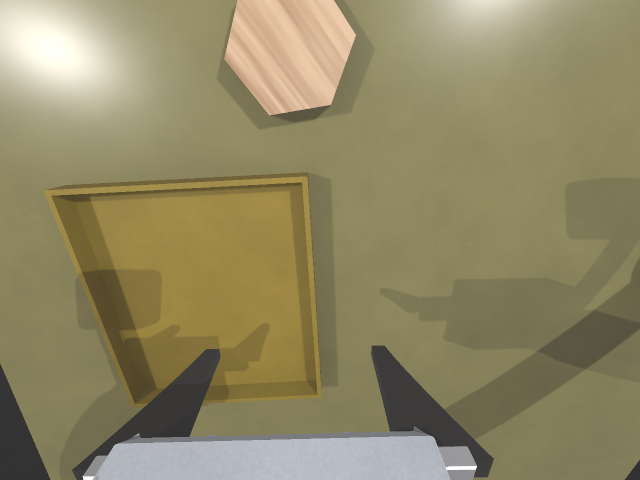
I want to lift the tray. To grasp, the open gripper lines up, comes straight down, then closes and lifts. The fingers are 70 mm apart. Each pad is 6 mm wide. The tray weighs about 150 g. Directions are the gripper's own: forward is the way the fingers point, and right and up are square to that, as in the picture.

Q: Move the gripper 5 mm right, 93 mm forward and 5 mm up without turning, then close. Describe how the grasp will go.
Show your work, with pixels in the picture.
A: Open fingertips: (263, 257) and (355, 255)
Their height above the table: 24 mm
Way in: clear.
Between the pads: nothing. They close 4 mm short of it.
Answer: The fingers miss it, and close on air.

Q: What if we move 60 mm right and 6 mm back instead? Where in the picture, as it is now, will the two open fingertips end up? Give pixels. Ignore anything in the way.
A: (351, 360) and (507, 356)

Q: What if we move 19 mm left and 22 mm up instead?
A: (169, 313) and (331, 310)

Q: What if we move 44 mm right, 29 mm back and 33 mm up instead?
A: (313, 335) and (526, 331)

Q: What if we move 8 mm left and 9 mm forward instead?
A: (208, 340) and (351, 337)
